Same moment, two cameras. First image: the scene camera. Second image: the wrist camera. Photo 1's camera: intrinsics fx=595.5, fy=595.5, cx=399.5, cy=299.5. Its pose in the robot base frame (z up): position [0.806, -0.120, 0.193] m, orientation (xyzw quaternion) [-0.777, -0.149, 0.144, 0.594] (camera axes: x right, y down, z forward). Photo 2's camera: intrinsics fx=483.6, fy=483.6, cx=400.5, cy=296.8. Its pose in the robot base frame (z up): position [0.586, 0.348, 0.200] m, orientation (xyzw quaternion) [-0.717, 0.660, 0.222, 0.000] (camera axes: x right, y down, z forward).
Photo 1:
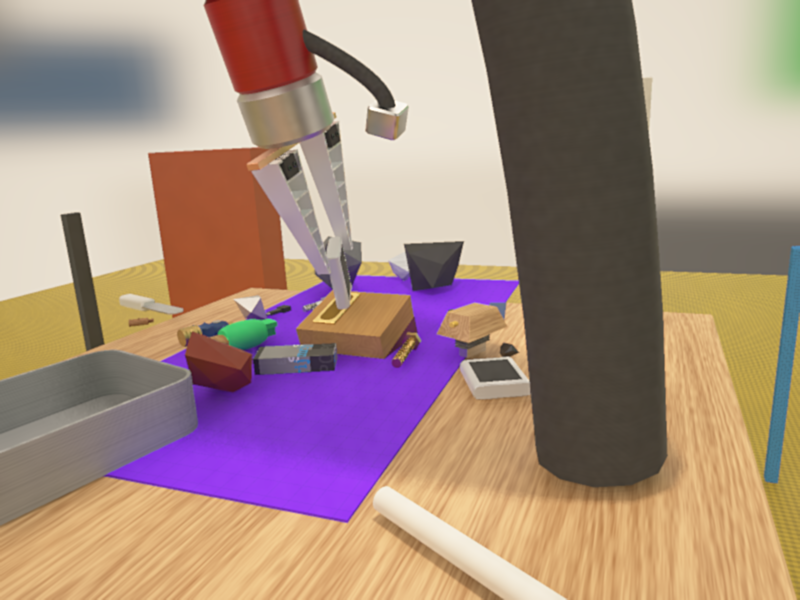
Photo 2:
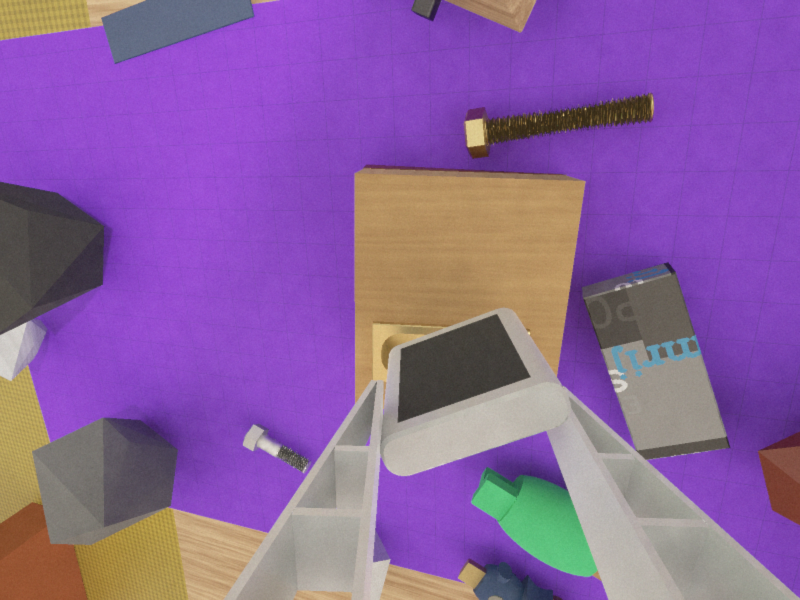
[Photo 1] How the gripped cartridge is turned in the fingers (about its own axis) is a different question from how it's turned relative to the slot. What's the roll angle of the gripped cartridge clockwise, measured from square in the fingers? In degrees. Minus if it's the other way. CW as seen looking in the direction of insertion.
-23
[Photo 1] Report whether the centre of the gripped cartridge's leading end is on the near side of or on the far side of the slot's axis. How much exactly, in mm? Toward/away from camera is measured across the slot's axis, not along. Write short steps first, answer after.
Photo 1: leading end at (344, 297), slot at (337, 306)
Photo 2: leading end at (453, 341), slot at (449, 357)
Let g be the gap along the axis, d the offset away from photo 1's camera, and s the offset to the right in photo 1
s ≈ 9.5 mm
In photo 1 it looks 7.3 mm out along the axis: 0.88 g + 0.47 d = 7.3
In photo 2 it looks 1.8 mm across the axis (right is positive): -0.9 d - 0.43 s = 1.8
Solving: g = 11.8 mm, d = -6.5 mm
So: 6.5 mm to the near side
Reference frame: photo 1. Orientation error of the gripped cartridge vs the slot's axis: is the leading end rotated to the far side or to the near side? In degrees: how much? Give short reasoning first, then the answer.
If it were straight, the gripped cartridge would be seen about 63° from end-on
It's seen about 60° from end-on
Its rear end leans 63 - 60 = 3° to the near side, so its leading end points to the far side
So: 3° to the far side
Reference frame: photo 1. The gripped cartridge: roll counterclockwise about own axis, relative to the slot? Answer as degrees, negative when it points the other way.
24
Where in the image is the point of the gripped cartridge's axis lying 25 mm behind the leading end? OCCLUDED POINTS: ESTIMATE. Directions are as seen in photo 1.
(339, 275)
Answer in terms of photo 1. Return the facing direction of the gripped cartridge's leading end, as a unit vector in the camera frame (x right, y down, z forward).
[0.14, 0.84, 0.52]
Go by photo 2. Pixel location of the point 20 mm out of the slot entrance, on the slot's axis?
(451, 383)
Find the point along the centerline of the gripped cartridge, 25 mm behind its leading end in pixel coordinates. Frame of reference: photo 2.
(460, 373)
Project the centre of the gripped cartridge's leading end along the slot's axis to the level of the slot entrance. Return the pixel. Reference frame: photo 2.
(451, 328)
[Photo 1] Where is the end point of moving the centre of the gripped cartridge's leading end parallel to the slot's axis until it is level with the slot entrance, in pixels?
(347, 307)
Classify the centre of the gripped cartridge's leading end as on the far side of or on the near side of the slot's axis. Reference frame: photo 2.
Near side
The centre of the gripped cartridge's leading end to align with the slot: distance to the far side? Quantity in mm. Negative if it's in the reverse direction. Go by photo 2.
11.4
